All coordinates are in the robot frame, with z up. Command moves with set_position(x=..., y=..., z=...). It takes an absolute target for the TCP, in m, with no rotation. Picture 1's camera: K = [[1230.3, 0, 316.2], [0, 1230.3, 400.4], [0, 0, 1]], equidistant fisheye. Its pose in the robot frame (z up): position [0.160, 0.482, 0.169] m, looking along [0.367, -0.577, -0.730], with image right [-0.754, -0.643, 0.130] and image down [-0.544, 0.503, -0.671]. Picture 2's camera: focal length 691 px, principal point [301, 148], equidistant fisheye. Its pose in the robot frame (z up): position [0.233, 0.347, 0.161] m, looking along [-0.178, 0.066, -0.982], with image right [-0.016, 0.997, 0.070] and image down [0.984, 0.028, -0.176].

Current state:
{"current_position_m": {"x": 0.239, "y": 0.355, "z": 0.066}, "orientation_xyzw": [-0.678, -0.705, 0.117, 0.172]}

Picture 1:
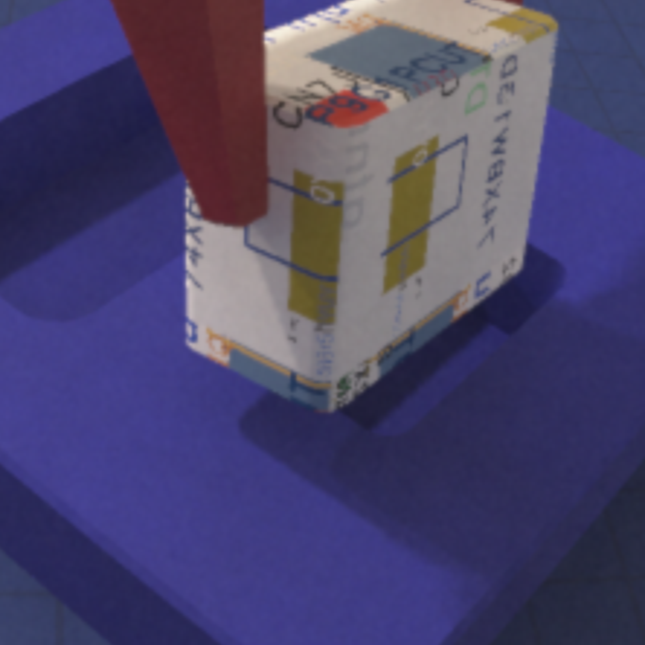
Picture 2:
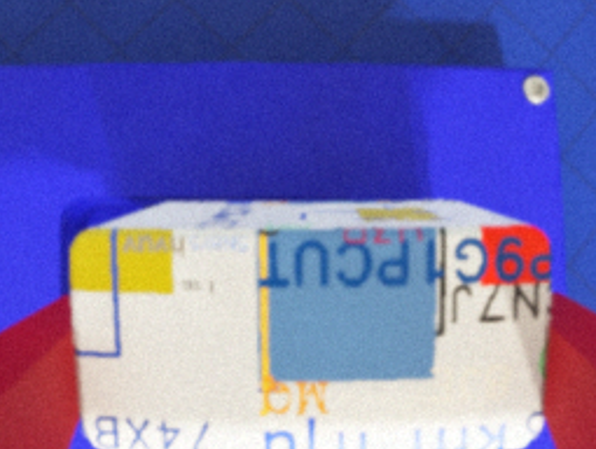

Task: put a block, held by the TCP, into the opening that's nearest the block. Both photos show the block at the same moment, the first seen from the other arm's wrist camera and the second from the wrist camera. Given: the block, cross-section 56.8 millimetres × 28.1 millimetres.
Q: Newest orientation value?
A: [-0.678, -0.705, 0.117, 0.172]
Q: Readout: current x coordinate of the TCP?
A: 0.239
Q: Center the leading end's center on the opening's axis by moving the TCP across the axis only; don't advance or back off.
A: set_position(x=0.239, y=0.336, z=0.066)
